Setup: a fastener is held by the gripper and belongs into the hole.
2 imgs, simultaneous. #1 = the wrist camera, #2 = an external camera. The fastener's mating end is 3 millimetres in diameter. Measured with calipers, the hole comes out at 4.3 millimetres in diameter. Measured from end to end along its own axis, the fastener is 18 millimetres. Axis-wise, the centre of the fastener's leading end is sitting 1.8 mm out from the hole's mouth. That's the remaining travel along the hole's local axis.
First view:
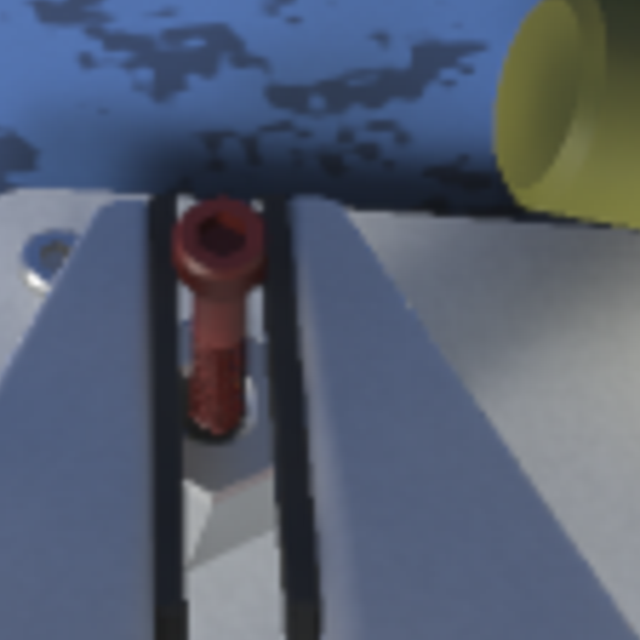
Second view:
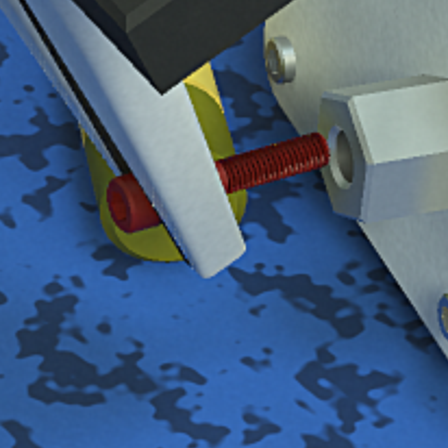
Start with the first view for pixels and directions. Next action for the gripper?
Tilt the fastener's tail end 9 degrees to the right and 4 degrees further from the camera, pivoting on its tip. Shift the fastener 1.1 mm further from the camera. Then guide it straight in.
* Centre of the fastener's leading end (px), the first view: x=218, y=407
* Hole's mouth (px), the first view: x=210, y=403
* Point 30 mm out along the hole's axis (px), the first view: x=323, y=102
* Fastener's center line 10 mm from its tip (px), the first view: x=220, y=317
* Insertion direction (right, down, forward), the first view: [-0.18, 0.51, 0.84]
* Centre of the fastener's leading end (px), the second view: x=320, y=149
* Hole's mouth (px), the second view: x=340, y=157
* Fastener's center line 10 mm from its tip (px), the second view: x=212, y=180
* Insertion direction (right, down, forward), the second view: [0.97, -0.17, 0.15]
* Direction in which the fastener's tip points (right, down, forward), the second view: [0.93, -0.26, 0.28]
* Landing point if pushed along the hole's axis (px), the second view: x=341, y=145
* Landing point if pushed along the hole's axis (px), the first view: x=212, y=422
